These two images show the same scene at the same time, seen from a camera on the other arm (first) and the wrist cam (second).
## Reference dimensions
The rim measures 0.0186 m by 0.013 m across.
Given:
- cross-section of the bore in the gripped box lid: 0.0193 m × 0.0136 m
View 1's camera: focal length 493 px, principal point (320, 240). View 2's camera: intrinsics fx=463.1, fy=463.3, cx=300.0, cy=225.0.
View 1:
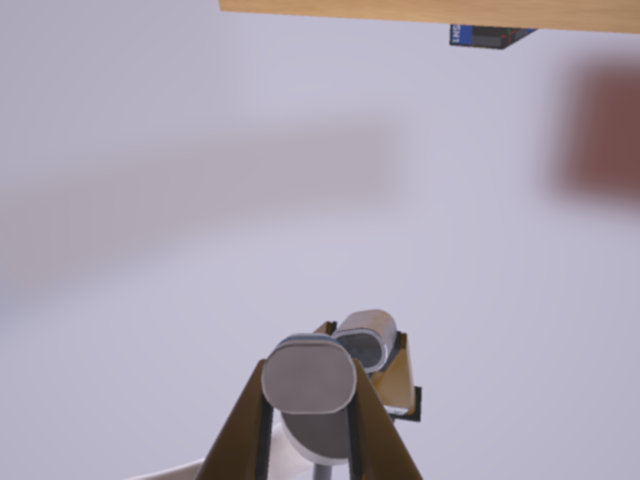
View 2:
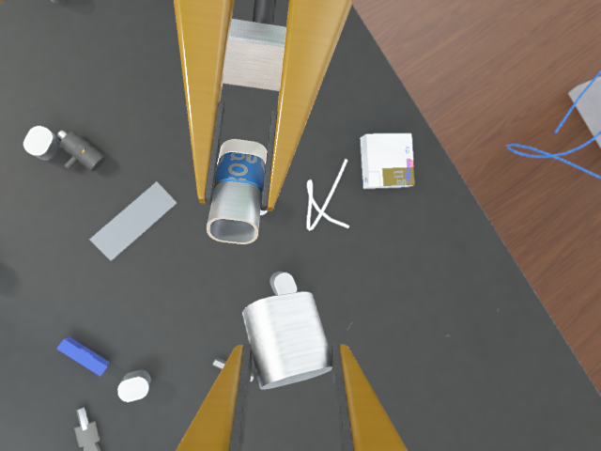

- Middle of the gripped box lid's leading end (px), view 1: (356, 351)
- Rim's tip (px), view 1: (309, 354)
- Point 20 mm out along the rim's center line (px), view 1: (309, 348)
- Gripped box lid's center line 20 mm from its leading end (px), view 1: (368, 332)
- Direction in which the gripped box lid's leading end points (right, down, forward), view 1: [-0.31, 0.16, -0.94]
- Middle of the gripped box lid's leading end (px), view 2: (277, 303)
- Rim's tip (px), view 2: (232, 231)
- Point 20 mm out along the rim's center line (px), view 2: (226, 274)
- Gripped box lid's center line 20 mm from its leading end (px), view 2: (294, 366)
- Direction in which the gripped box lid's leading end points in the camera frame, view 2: [-0.27, -0.87, 0.40]
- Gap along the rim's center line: 31.0 mm
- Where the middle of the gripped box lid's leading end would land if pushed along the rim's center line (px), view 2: (281, 232)
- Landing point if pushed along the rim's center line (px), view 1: (365, 362)
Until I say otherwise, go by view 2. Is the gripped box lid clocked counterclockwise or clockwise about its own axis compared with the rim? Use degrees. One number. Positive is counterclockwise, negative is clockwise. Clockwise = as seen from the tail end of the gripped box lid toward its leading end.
-11.7
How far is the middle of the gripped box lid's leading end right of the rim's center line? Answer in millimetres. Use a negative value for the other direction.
17.5
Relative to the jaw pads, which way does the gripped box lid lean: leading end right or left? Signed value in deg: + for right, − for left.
-15.5
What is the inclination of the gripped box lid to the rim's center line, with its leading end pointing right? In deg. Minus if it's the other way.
-18.6
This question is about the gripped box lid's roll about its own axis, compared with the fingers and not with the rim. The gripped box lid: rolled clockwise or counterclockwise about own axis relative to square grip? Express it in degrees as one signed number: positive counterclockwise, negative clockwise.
-22.7
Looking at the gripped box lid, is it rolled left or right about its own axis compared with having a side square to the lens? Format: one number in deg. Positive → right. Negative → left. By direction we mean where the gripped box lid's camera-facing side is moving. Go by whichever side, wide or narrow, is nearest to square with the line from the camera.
25.3
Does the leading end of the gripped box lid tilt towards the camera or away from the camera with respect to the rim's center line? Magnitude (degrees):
Towards, 17.3°
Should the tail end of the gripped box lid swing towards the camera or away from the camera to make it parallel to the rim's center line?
Towards
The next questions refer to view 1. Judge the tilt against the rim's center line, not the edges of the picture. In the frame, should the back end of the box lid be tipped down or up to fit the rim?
down
